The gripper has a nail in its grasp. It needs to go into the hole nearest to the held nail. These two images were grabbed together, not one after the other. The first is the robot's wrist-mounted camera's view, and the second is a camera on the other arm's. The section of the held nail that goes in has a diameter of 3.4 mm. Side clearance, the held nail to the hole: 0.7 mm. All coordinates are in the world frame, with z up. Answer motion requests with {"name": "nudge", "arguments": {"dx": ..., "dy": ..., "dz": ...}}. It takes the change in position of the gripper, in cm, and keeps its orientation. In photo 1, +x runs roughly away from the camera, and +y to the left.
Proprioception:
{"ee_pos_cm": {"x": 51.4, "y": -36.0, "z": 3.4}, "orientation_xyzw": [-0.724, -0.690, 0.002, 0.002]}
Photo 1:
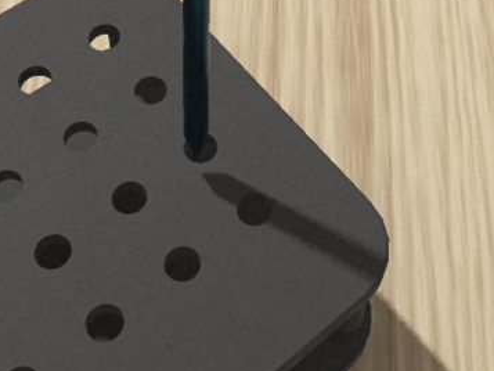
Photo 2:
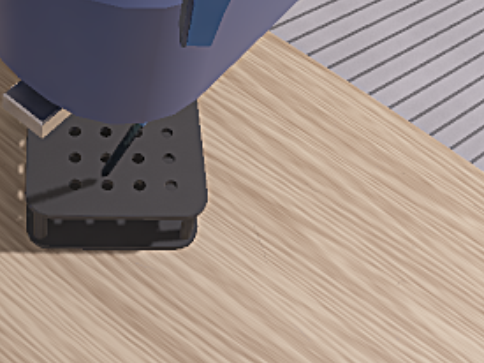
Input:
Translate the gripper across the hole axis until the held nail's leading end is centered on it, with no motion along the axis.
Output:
{"name": "nudge", "arguments": {"dx": 0.3, "dy": 0.0, "dz": 0.0}}
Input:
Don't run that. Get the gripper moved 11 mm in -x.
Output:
{"name": "nudge", "arguments": {"dx": -1.1, "dy": 0.0, "dz": 0.0}}
